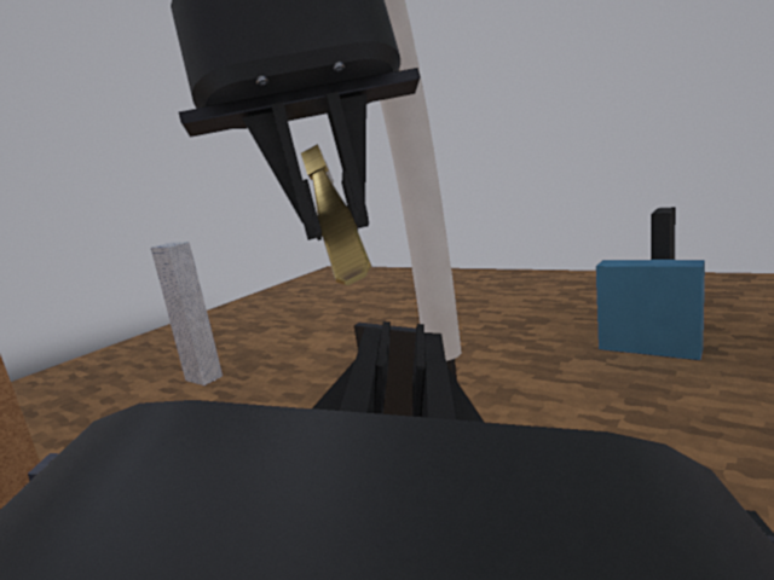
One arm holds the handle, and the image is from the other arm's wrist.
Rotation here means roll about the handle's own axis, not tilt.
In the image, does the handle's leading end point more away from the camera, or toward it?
toward

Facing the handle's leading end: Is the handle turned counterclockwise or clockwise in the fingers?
counterclockwise

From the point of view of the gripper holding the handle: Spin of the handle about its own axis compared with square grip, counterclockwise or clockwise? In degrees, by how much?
clockwise, 18.2°

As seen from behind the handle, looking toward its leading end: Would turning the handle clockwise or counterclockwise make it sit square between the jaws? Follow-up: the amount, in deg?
counterclockwise, 18.2°
